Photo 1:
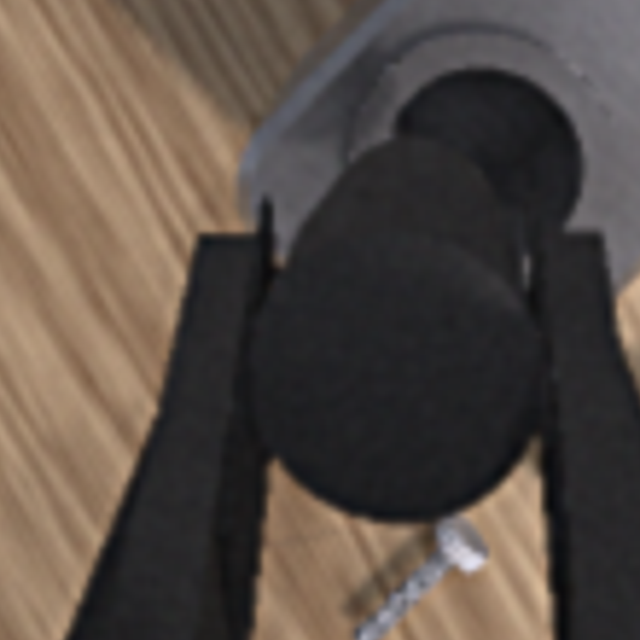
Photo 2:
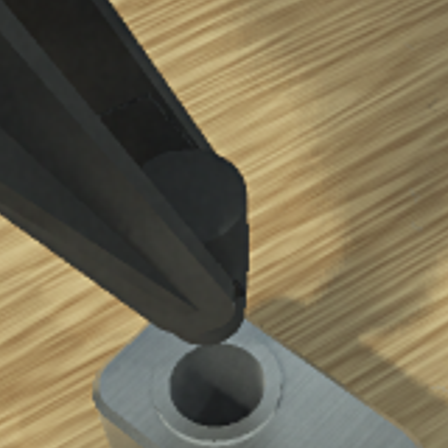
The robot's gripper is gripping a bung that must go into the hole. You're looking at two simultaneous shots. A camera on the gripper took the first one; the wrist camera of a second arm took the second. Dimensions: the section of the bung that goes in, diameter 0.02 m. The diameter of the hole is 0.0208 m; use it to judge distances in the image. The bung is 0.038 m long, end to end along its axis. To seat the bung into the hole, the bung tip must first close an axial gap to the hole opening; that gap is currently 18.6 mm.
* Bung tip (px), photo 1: (412, 223)
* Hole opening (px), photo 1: (483, 166)
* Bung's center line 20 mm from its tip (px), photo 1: (404, 295)
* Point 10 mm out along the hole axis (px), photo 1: (481, 192)
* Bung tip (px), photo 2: (205, 311)
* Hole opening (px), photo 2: (217, 384)
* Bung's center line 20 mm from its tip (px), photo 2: (196, 254)
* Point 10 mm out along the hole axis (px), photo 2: (213, 359)
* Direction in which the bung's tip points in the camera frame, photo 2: [0.01, 0.48, 0.88]
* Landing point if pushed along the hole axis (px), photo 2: (213, 359)
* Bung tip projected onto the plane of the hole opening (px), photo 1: (422, 170)
